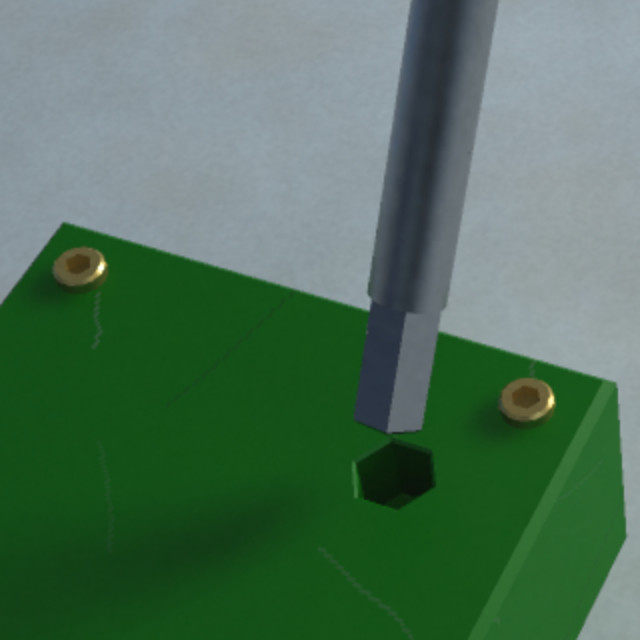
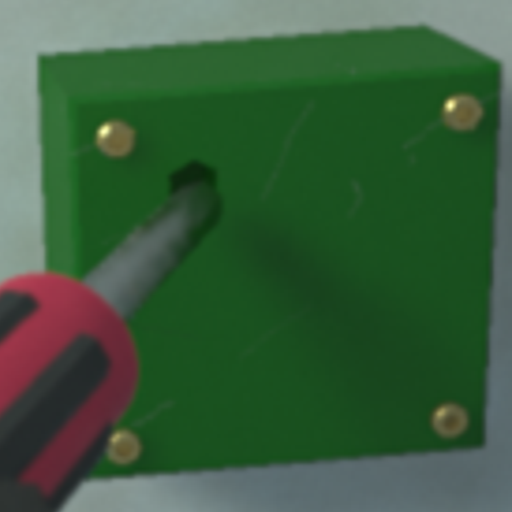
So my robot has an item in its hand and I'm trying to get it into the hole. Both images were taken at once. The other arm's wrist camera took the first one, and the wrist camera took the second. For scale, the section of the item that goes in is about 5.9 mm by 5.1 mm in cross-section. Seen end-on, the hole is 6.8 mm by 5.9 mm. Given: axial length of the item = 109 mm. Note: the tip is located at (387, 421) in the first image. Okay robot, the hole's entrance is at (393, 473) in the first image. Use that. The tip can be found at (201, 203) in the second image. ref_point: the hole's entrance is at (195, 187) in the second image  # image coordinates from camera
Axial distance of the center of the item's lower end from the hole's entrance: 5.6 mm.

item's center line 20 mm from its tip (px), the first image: (428, 167)
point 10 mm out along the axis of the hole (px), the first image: (375, 392)
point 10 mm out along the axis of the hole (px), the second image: (218, 214)
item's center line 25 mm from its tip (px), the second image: (134, 271)
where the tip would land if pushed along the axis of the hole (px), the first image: (397, 465)
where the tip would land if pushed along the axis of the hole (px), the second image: (188, 188)

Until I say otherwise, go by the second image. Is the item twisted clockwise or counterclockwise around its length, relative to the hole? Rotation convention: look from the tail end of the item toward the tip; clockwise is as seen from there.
clockwise

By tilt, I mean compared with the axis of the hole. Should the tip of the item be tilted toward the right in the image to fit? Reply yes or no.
no

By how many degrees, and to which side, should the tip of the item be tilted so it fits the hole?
31.5° to the left
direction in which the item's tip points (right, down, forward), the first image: [-0.20, 0.86, 0.46]

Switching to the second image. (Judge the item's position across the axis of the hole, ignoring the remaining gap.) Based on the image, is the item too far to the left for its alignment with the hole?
Yes

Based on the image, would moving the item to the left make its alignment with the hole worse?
Yes
